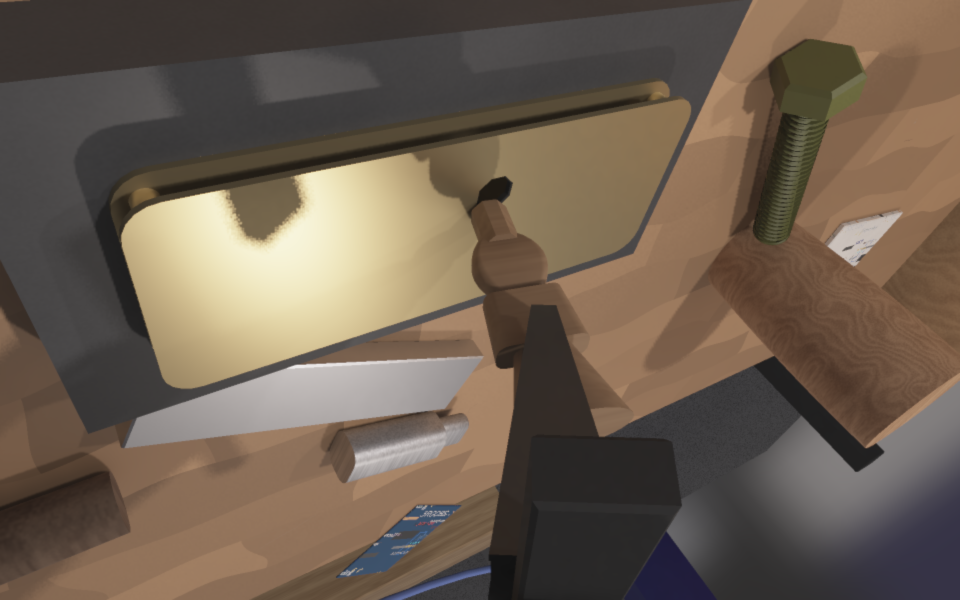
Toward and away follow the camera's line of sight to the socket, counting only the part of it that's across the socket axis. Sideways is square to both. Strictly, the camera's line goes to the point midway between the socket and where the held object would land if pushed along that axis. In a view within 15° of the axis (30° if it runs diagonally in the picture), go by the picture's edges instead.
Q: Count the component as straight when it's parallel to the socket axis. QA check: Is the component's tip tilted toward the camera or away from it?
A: The tip is tilted 10° away from the camera.

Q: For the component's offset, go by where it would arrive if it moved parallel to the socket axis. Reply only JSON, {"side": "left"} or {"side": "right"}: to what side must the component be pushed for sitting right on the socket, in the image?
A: {"side": "right"}

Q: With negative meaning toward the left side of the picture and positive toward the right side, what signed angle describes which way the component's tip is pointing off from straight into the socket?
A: +12°

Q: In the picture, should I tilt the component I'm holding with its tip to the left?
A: Yes

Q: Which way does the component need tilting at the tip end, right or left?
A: Left

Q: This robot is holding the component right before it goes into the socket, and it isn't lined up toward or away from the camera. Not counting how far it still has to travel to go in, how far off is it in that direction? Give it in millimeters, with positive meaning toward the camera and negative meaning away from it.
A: -2.2 mm
